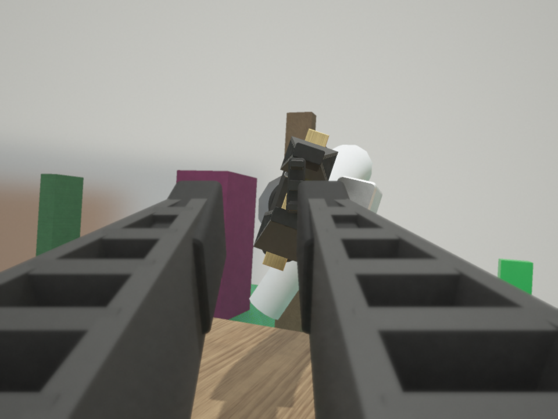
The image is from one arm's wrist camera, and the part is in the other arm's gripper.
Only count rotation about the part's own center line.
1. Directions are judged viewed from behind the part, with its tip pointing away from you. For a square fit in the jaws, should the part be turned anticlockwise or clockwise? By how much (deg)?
16 deg anticlockwise

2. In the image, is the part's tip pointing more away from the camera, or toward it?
Toward
